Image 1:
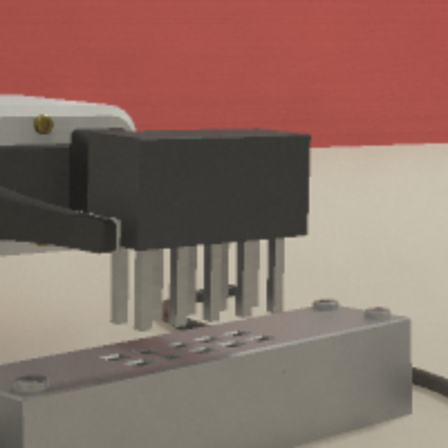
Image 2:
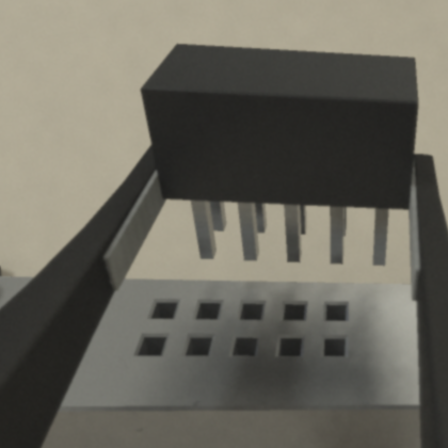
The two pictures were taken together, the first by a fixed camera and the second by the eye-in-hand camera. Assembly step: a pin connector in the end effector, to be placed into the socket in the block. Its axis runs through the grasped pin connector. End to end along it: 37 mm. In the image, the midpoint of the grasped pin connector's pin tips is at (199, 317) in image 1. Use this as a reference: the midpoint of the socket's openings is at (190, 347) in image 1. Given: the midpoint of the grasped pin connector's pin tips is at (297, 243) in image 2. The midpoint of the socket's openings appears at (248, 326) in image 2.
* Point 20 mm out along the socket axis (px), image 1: (188, 253)
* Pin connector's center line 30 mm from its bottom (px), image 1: (202, 167)
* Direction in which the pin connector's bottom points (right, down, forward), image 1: [-0.04, 0.99, 0.11]
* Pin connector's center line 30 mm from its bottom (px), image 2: (291, 107)
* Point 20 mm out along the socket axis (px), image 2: (241, 248)
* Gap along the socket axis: 9.1 mm
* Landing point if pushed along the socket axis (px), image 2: (297, 276)
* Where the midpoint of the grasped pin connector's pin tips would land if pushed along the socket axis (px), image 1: (200, 362)
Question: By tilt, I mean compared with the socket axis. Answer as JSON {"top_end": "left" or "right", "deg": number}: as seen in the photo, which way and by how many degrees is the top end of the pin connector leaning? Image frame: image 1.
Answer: {"top_end": "right", "deg": 2}
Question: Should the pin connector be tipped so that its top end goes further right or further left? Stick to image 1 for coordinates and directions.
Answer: left
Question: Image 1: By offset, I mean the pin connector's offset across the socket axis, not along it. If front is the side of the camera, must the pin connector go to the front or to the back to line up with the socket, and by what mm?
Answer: To the back, 14.9 mm.
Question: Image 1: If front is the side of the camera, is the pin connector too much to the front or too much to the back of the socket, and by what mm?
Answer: Too much to the front, 14.9 mm.
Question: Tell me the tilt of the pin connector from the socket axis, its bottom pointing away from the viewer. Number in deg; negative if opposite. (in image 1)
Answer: 1
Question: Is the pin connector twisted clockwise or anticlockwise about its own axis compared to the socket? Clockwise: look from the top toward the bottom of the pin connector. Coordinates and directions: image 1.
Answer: Clockwise
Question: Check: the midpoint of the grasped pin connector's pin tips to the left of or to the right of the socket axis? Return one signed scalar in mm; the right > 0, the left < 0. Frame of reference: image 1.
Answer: 1.8
